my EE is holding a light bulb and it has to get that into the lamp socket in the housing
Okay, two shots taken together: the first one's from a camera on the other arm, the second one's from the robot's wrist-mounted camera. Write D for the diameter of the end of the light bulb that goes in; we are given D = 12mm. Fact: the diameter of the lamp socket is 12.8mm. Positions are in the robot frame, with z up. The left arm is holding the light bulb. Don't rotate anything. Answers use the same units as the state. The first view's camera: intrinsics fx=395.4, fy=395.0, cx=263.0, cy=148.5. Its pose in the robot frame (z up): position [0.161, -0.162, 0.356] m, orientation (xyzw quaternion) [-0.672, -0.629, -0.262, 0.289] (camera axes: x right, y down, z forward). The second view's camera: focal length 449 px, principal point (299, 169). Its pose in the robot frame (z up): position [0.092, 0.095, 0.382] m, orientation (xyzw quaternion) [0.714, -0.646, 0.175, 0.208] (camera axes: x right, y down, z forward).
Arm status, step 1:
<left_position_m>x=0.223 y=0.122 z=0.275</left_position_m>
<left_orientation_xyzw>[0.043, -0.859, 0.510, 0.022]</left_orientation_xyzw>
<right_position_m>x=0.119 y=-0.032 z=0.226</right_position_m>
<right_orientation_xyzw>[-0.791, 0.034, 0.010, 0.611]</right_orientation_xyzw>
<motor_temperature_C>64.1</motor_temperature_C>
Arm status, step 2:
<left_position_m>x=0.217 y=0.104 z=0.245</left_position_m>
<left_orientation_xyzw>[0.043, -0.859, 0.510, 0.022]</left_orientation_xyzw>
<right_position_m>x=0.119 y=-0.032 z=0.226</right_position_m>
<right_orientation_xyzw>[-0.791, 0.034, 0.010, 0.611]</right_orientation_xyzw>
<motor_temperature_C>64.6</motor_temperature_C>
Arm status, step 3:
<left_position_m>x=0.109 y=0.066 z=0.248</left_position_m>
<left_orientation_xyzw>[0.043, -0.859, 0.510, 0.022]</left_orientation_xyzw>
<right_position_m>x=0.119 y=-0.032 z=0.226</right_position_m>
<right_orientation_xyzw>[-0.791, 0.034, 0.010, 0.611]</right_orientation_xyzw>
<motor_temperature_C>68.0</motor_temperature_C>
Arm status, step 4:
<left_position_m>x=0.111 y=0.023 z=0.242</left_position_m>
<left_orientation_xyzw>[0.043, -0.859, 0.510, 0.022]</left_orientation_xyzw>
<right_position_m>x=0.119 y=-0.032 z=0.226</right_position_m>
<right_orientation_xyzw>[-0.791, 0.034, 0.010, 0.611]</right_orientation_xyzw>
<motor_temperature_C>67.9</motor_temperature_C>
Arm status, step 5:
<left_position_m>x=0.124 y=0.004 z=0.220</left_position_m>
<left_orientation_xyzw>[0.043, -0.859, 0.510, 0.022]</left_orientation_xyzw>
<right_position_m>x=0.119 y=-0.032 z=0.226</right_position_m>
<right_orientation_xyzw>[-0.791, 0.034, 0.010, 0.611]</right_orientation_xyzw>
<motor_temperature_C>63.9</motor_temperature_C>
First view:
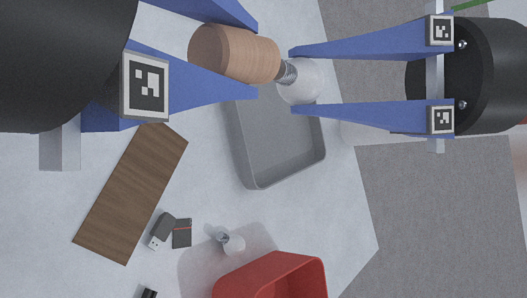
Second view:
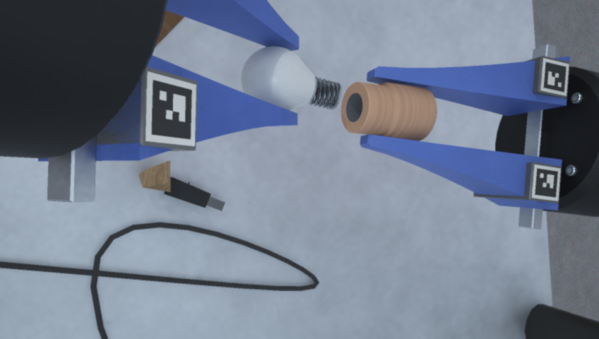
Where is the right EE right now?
x=0.119 y=-0.032 z=0.226

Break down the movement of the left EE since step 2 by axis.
x=-0.093 y=-0.100 z=-0.025

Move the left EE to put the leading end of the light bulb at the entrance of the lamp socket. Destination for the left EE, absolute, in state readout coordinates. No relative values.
x=0.121 y=-0.006 z=0.220
